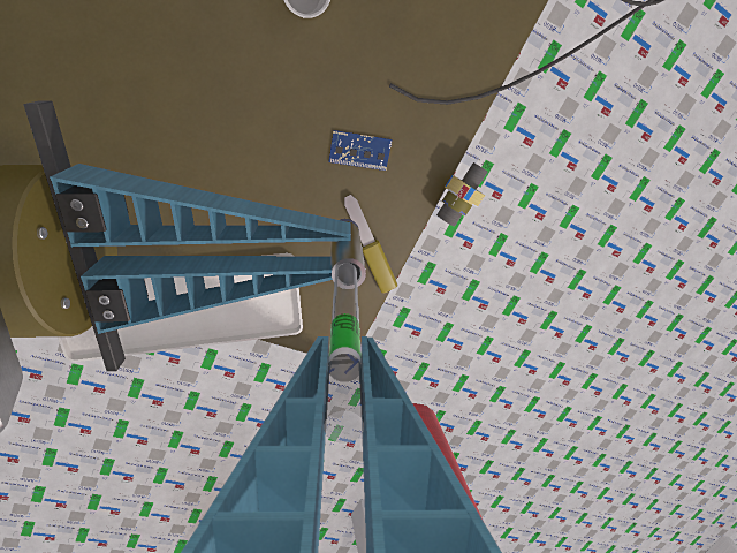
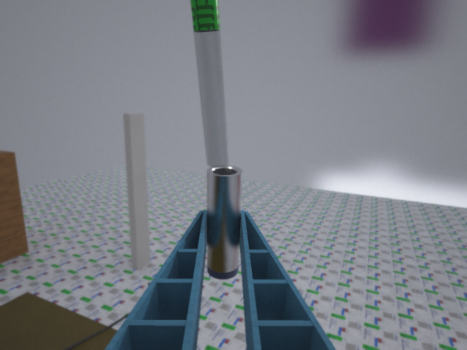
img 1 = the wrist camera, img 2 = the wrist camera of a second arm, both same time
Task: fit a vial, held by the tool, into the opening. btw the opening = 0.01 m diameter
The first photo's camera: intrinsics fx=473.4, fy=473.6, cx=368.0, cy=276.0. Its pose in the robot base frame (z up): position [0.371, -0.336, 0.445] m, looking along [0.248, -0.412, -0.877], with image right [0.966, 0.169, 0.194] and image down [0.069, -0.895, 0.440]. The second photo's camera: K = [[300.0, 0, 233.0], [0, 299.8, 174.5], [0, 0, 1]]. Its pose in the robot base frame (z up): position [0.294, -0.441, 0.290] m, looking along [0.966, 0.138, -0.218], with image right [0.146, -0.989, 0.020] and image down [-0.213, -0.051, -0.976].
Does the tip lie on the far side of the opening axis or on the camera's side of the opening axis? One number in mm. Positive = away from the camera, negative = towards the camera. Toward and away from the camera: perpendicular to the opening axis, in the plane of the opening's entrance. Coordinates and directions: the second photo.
-1.3

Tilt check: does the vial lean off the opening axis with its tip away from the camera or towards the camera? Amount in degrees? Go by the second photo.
Away, 2°
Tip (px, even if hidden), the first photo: (345, 271)
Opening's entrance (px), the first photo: (348, 274)
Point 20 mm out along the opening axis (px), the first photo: (350, 296)
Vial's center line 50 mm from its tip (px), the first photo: (345, 327)
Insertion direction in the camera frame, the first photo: [-0.08, -0.45, 0.89]
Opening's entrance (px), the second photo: (224, 170)
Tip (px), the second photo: (218, 164)
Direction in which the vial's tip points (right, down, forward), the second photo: [0.06, 0.93, 0.37]
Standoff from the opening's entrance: 3.2 mm
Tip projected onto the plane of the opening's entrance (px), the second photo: (218, 171)
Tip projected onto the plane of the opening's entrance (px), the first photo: (345, 268)
